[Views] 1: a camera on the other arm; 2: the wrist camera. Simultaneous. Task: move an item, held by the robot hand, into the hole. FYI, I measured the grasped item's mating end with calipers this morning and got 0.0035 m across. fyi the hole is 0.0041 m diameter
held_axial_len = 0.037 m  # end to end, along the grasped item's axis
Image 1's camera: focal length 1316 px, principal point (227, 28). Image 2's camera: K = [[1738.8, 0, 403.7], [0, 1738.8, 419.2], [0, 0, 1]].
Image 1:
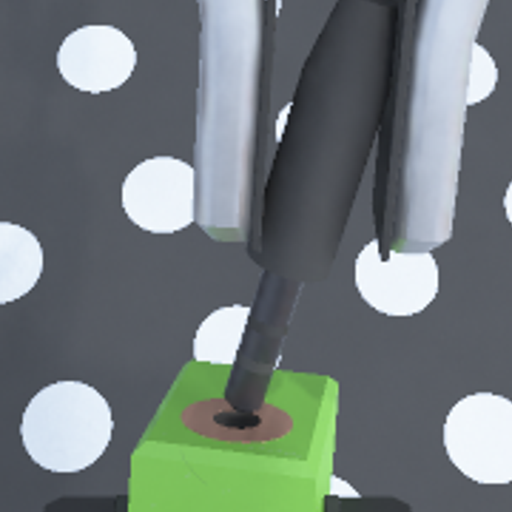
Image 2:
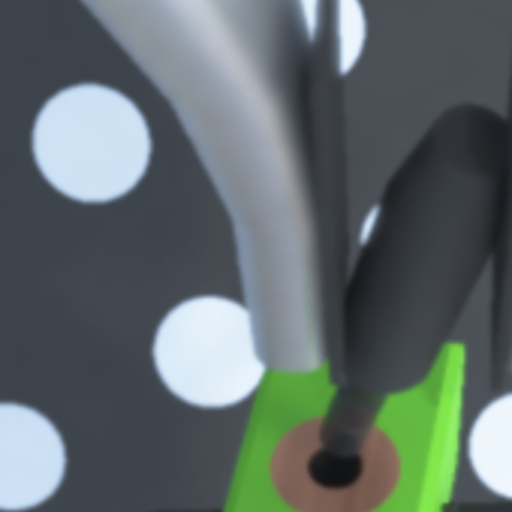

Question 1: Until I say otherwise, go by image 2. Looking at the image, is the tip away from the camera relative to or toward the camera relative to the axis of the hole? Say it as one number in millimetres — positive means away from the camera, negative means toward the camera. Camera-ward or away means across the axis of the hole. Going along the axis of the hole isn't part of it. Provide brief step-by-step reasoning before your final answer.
Image 2: tip at (340, 438), hole at (335, 467)
Image 1: tip at (241, 404), hole at (237, 419)
Let g be the gap along the axis, d the offset away from image 2's camera, and s the offset to the right in image 2
s ≈ 0.5 mm
In image 2 it looks 2.1 mm out along the axis: 0.58 g + 0.81 d = 2.1
In image 1 it looks 1.3 mm out along the axis: 0.93 g + 0.37 d + 0.03 s = 1.3
Solving: g = 0.5 mm, d = 2.2 mm
Final answer: 2.2

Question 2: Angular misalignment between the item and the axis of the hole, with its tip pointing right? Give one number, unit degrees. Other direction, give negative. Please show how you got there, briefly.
Tip at (340, 438)
30 mm back along its center line: (442, 212)
If it were straight, that would be at (334, 134)
The difference has a component of 104.7 px right
At about 17.12 px/mm, that's 104.7 / 17.12 = 6.1 mm
Its rear end leans asin(6.1 / 30) = 12° that way, so its tip points left
Final answer: -12

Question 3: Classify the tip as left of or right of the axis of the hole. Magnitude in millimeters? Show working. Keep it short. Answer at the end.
Tip at (340, 438), hole at (335, 467)
Gap along the axis ≈ 0.5 mm
Pushed straight in, it lands at (341, 442)
Its miss has a component of 6.3 px right
Scale that way ≈ 13.79 px/mm
Offset = 6.3 / 13.79 = 0.5 mm
Final answer: right, 0.5 mm

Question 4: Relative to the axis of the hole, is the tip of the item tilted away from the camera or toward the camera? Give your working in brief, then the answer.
Tip at (340, 438)
30 mm back along its center line: (442, 212)
If it were straight, that would be at (334, 134)
The difference has a component of 66.3 px toward the camera
At about 12.17 px/mm, that's 66.3 / 12.17 = 5.4 mm
Its rear end leans asin(5.4 / 30) = 10° that way, so its tip points away from the camera
Final answer: away
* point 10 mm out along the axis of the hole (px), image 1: (244, 303)
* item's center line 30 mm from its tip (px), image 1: (345, 82)
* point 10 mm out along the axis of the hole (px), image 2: (333, 380)
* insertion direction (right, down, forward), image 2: [-0.02, 0.61, 0.80]
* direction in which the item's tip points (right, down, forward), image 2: [-0.23, 0.44, 0.87]
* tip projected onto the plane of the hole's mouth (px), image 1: (241, 409)
